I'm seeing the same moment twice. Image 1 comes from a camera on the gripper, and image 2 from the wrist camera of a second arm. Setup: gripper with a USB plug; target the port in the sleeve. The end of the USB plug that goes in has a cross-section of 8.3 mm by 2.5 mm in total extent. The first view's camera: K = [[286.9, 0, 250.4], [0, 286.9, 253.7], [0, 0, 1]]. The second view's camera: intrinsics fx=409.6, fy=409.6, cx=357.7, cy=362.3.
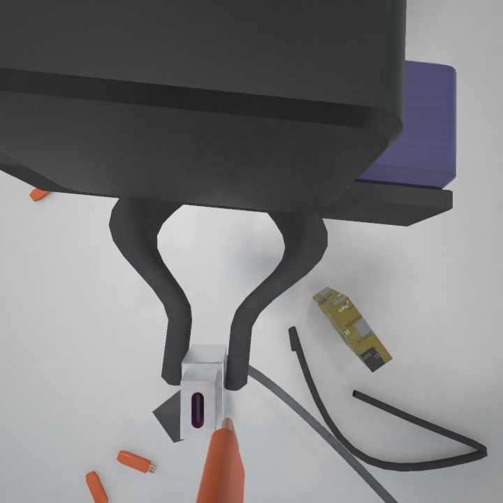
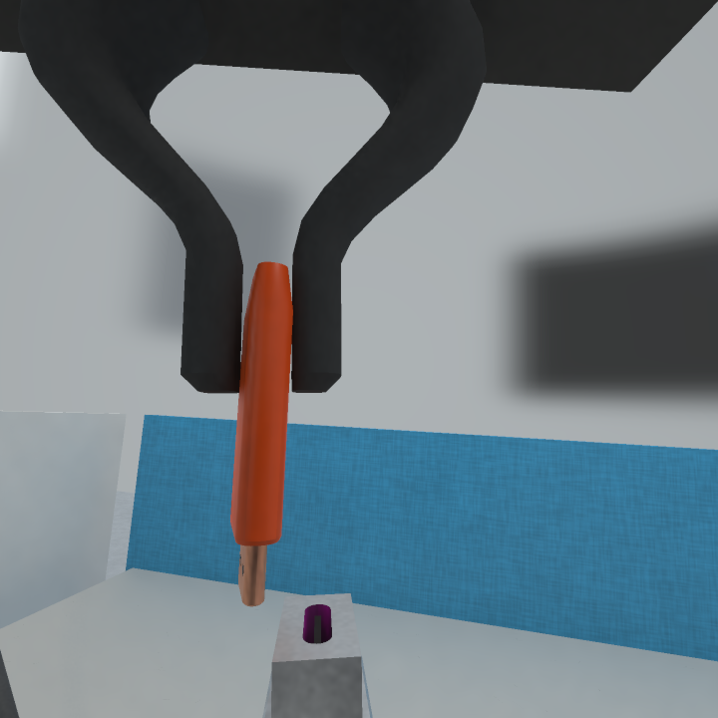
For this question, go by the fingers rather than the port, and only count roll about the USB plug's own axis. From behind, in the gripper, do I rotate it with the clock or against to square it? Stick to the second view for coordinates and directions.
with
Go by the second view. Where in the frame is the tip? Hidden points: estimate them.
[250, 592]
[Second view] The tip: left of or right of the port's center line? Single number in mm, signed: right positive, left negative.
-7.7
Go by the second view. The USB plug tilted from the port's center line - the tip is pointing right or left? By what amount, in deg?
Left, 2°
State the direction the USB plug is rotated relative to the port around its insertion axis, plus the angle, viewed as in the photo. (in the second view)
counterclockwise, 15°
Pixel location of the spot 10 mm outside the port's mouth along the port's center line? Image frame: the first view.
[190, 436]
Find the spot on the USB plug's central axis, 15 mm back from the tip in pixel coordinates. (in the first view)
[224, 484]
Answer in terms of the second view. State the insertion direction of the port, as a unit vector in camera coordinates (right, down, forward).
[0.01, 0.99, -0.13]
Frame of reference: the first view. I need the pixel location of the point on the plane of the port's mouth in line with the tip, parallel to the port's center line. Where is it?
[230, 429]
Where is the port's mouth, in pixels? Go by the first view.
[197, 410]
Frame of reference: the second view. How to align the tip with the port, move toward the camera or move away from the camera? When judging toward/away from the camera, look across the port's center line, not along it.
Toward
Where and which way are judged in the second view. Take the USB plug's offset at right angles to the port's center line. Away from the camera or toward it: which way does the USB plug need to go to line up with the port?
toward
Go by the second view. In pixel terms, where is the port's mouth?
[317, 622]
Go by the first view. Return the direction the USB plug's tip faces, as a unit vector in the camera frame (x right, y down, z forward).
[0.01, -0.01, 1.00]
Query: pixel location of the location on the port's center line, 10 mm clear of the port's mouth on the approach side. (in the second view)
[317, 527]
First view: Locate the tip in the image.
[230, 433]
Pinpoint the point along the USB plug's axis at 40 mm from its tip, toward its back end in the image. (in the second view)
[269, 276]
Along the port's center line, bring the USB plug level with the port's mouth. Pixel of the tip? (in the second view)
[250, 606]
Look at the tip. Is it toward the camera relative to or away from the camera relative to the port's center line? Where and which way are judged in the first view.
Away
